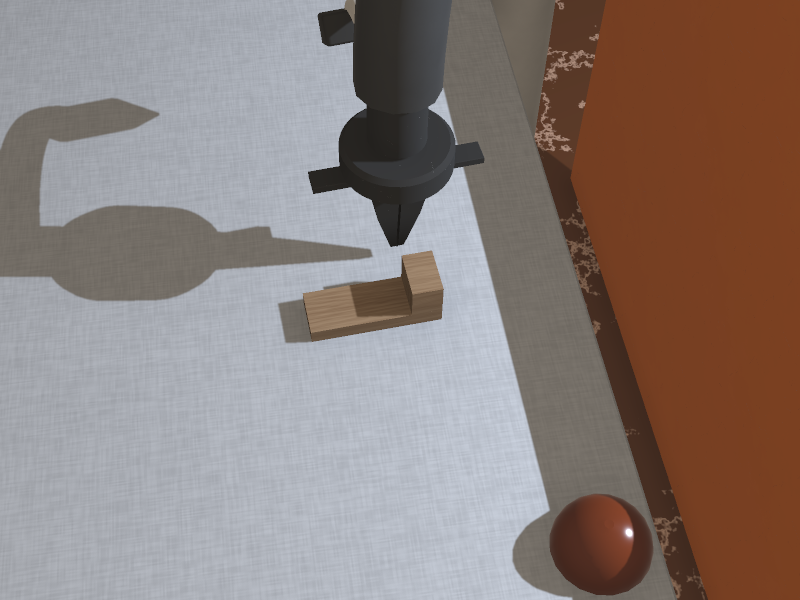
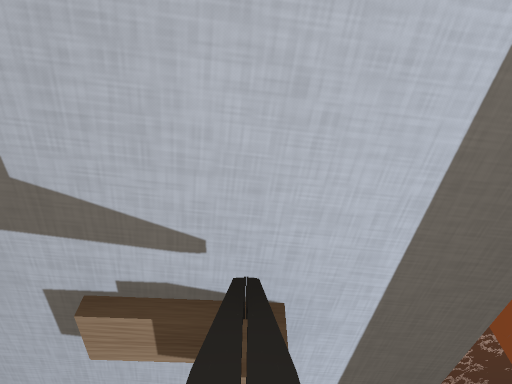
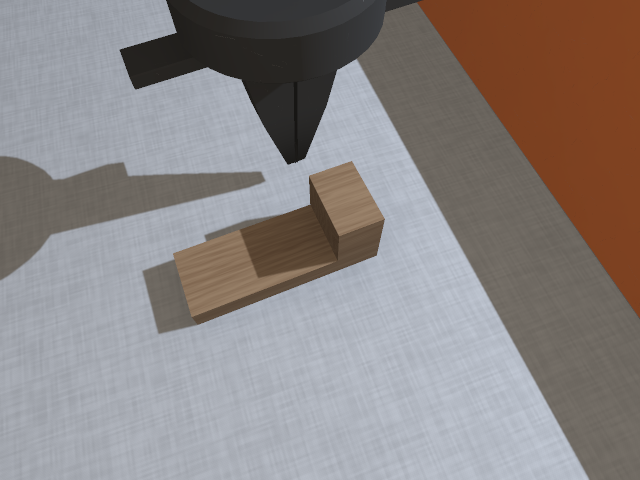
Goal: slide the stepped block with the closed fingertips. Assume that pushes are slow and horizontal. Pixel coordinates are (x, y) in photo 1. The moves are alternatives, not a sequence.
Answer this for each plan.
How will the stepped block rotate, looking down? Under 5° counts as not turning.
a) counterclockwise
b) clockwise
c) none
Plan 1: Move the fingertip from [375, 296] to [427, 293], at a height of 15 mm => c
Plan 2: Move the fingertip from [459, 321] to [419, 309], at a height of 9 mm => a
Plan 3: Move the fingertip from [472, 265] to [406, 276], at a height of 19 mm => a
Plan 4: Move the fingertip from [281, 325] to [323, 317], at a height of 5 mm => c
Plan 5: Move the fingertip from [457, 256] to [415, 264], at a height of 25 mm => a
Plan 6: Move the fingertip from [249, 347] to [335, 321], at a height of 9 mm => c
